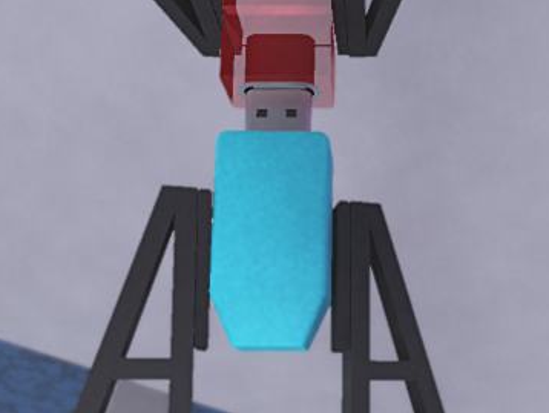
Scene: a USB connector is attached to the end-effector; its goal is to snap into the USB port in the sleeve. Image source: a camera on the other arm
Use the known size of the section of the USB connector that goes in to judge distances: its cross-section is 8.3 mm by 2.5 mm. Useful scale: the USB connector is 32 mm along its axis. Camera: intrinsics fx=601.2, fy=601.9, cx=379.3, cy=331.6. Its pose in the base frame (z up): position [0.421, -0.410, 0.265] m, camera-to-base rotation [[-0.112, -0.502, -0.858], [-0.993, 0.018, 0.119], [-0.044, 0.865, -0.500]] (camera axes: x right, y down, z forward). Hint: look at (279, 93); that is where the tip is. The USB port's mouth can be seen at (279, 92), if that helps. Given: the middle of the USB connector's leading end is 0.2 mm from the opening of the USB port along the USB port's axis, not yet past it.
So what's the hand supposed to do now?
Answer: It's lined up and straight, so slide it straight in.
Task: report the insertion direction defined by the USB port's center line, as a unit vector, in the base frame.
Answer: [0.37, 0.00, -0.93]
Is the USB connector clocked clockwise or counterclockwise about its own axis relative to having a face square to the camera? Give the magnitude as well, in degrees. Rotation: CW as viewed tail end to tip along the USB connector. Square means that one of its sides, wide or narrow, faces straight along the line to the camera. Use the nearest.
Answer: 10° counterclockwise
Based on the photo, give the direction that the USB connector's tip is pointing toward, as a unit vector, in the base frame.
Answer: [0.36, -0.01, -0.93]
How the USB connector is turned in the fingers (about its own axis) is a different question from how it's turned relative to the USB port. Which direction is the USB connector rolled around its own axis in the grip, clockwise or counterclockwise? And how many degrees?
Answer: 16° counterclockwise
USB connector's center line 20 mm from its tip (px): (274, 247)
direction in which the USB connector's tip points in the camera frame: [0.01, -0.99, 0.15]
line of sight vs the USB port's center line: 60°
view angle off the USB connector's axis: 60°
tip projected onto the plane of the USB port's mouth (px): (279, 92)
